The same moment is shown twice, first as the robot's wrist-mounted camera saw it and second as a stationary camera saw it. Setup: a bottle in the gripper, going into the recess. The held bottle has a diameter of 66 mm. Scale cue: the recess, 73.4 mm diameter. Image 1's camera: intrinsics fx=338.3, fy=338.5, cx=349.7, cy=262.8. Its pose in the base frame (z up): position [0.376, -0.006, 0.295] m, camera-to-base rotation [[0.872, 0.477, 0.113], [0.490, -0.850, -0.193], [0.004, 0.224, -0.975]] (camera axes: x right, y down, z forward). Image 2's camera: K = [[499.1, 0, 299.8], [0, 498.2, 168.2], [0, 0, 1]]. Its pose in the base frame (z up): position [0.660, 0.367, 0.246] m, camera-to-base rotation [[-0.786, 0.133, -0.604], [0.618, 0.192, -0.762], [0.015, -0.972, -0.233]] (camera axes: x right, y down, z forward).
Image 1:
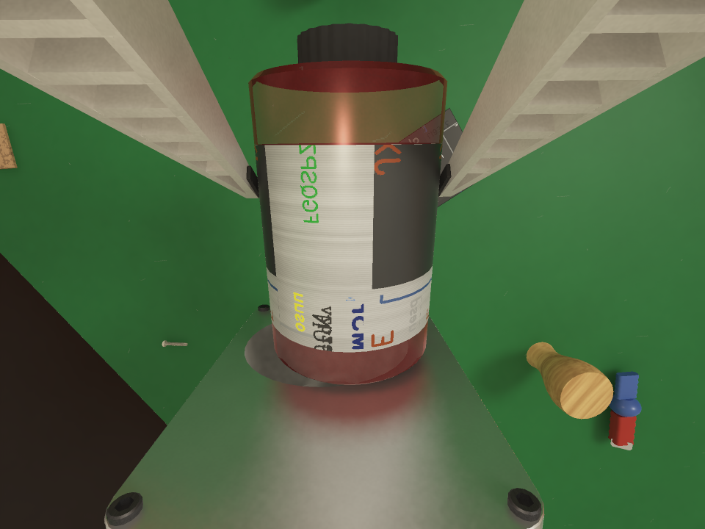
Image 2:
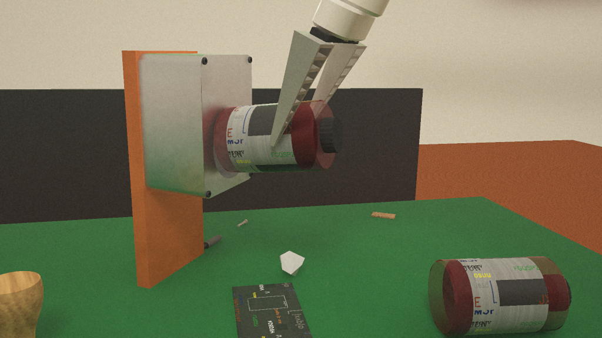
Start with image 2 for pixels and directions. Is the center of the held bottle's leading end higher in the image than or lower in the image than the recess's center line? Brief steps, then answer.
Leading end at [230, 140], recess at [232, 143]
Gap along the axis ≈ 4.0 mm
Pushed straight in, it lands at [227, 139]
Its miss has a component of 2.9 px toward the top of the picture
Scale that way ≈ 0.98 px/mm
Offset = 2.9 / 0.98 = 3.0 mm
=> higher
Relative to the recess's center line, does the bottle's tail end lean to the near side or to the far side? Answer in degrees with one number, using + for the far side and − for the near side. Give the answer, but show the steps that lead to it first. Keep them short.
If it were straight, the bottle would be seen about 61° from end-on
It's seen about 59° from end-on
Its tail end leans 61 - 59 = 2° to the near side, so its leading end points to the far side
=> -2
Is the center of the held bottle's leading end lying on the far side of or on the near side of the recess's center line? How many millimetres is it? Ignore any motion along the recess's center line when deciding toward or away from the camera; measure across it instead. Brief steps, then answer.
Image 2: leading end at [230, 140], recess at [232, 143]
Image 1: leading end at [350, 337], recess at [327, 340]
Let g be the gap along the axis, d the offset away from image 2's camera, and s the offset downward in image 2
s ≈ -2.9 mm
In image 2 it looks -2.0 mm out along the axis: 0.87 g + 0.49 d = -2.0
In image 1 it looks 10.0 mm across the axis (right is positive): -0.96 d + 0.28 s = 10.0
Solving: g = 4.0 mm, d = -11.3 mm
=> near side, 11.3 mm
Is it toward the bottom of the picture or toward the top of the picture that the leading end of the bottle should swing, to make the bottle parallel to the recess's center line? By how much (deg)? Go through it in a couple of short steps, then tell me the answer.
Leading end at [230, 140]
50 mm back along its center line: [275, 137]
If it were straight, that would be at [275, 144]
The difference has a component of 6.3 px toward the top of the picture
At about 1.04 px/mm, that's 6.3 / 1.04 = 6.1 mm
Its tail end leans asin(6.1 / 50) = 7° that way, so its leading end points toward the bottom of the picture
=> up, 7 deg
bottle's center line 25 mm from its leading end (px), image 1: [349, 285]
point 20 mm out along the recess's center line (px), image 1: [326, 299]
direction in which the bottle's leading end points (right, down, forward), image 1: [0.01, 0.94, 0.34]
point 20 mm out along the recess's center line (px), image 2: [249, 144]
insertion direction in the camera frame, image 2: [-0.93, -0.10, 0.36]
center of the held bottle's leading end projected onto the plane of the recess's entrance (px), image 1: [350, 345]
